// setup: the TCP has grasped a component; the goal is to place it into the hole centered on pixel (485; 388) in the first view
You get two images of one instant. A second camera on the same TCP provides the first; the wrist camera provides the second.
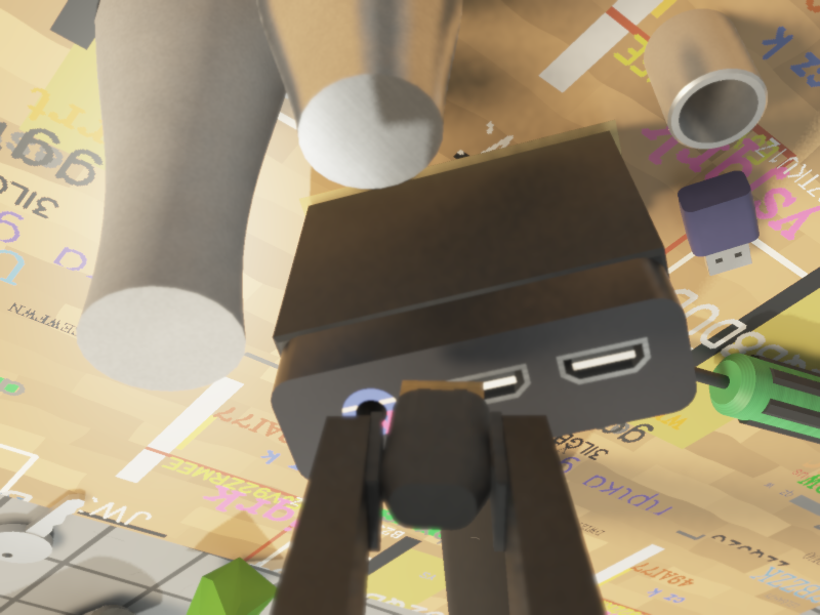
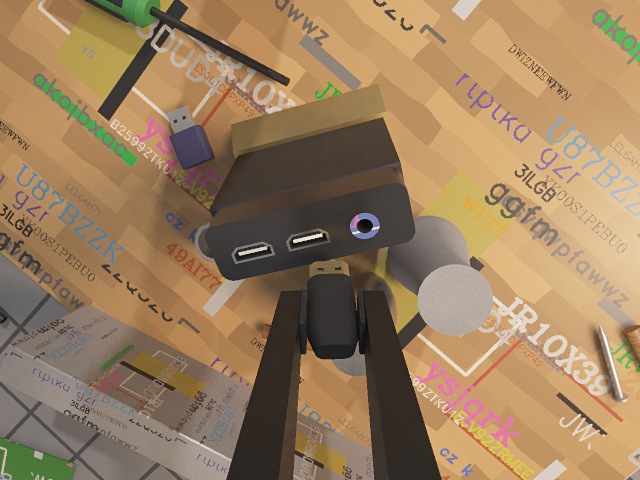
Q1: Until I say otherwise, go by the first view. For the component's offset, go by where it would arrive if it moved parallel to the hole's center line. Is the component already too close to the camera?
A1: Yes

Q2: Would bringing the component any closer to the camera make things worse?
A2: Yes

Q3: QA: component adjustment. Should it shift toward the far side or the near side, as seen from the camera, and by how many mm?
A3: Far side, 6.0 mm

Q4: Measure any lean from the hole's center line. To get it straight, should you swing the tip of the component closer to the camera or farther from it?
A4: closer

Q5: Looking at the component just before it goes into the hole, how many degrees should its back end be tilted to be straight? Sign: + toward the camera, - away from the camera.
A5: -10°

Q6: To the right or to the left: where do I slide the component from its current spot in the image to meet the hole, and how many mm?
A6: To the right, 7.6 mm

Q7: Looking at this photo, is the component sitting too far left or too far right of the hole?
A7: It's sitting too far left.

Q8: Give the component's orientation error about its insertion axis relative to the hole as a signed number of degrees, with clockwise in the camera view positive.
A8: 14°

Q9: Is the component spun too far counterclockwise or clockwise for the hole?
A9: Clockwise

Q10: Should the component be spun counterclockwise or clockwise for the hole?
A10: Counterclockwise

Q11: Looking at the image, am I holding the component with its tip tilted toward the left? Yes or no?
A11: No
